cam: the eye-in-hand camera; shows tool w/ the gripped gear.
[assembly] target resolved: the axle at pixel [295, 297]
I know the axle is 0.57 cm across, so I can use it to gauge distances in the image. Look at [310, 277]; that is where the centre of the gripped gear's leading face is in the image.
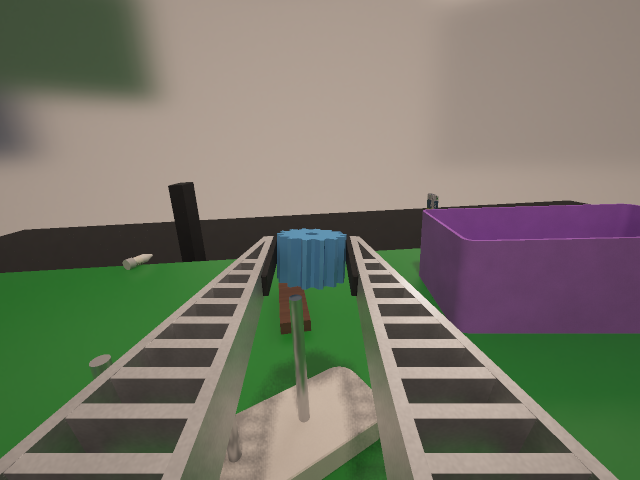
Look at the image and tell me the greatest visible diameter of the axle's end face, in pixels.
13 px
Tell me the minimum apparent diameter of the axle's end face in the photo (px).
6 px
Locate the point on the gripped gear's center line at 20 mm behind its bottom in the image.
[311, 236]
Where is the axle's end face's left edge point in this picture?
[288, 298]
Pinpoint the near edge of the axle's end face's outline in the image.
[295, 300]
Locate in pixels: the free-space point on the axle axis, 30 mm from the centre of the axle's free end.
[290, 231]
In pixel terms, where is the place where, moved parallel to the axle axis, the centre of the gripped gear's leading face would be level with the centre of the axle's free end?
[311, 284]
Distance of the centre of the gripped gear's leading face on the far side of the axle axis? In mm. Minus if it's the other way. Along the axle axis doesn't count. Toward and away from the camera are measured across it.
11.3
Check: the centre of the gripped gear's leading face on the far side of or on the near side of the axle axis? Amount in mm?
Far side, 11.3 mm
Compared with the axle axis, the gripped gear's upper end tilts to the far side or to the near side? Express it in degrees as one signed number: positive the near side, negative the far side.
-6
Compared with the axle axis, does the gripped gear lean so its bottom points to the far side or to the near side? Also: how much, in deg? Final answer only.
Near side, 6°
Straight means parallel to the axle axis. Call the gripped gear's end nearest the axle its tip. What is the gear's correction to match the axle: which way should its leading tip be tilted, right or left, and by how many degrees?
Right, 4 degrees
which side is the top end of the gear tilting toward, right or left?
right
